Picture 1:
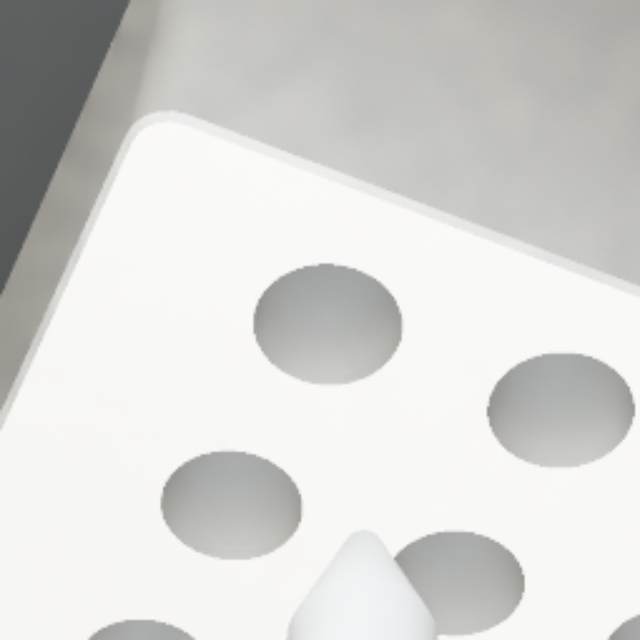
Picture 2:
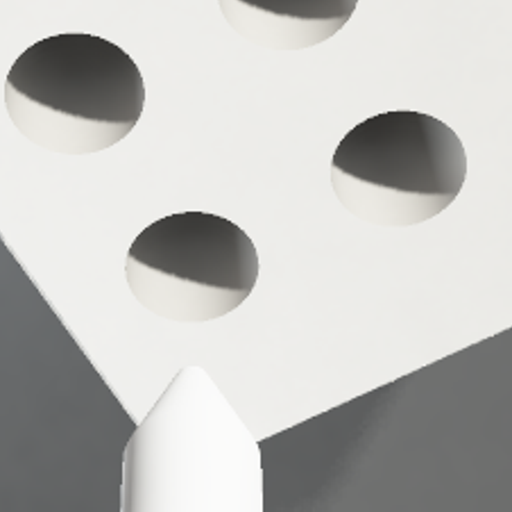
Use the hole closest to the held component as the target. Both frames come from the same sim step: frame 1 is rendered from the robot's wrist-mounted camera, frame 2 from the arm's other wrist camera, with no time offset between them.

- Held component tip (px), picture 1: (363, 543)
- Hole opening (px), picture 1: (327, 325)
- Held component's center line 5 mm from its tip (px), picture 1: (362, 607)
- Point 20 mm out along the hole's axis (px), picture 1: (312, 552)
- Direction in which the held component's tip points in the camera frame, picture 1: [0.00, -0.42, 0.91]
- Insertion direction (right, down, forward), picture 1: [0.02, -0.44, 0.90]
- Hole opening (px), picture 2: (192, 267)
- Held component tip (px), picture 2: (191, 378)
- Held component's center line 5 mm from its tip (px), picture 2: (191, 435)
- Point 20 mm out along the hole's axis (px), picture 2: (201, 467)
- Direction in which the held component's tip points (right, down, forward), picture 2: [0.00, -0.42, 0.91]
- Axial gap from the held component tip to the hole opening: 16 mm
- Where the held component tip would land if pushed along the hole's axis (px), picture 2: (184, 223)
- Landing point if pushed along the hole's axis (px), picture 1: (370, 360)
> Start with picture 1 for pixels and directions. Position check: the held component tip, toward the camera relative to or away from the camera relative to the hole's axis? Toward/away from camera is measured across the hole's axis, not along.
Away
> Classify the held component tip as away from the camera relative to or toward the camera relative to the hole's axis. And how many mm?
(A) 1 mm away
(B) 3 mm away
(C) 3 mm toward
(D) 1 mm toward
B
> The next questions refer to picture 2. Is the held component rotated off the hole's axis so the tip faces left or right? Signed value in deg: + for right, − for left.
2
